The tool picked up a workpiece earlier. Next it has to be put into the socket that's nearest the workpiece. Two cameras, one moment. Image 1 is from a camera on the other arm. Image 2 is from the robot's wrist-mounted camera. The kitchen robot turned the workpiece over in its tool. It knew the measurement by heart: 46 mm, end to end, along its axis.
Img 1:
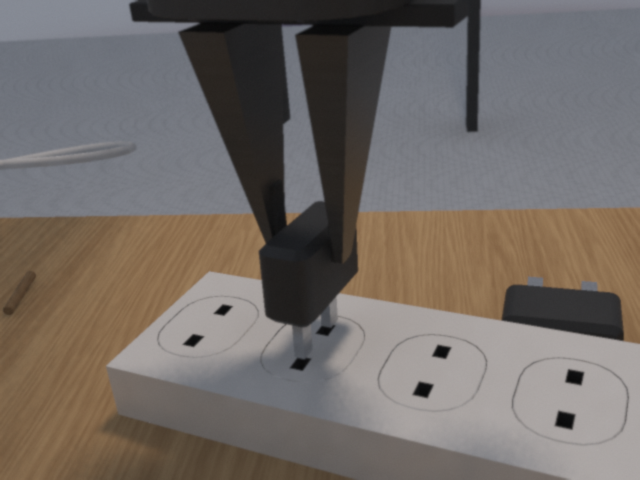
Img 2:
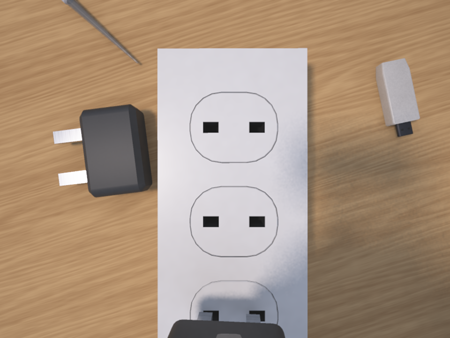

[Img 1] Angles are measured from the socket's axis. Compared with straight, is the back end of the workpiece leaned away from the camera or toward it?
Away from the camera
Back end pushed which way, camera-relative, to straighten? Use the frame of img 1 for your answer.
Toward the camera.
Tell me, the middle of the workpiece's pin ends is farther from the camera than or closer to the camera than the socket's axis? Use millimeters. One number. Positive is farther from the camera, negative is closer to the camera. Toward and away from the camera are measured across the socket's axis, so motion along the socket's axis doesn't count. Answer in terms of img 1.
1.8
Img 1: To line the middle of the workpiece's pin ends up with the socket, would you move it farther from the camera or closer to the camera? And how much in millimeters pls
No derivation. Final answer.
1.8 mm closer
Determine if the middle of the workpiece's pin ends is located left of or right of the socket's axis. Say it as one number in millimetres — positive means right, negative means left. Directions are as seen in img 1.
1.6
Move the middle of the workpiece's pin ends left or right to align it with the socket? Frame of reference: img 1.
Left
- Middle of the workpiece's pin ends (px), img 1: x=317, y=338
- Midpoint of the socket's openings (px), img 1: x=313, y=345
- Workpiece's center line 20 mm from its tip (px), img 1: x=313, y=290
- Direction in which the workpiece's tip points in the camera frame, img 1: [0.06, 0.90, 0.42]
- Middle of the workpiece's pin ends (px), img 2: x=229, y=316
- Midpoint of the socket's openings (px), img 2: x=234, y=316
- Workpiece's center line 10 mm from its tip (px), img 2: x=228, y=329
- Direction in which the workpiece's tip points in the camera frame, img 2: [0.05, 0.00, 1.00]
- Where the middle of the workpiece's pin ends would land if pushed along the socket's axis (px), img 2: x=229, y=314
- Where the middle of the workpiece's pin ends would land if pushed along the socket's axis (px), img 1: x=317, y=342
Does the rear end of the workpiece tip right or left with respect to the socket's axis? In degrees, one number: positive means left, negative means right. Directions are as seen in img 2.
2
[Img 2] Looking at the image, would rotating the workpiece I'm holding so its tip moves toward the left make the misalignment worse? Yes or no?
No
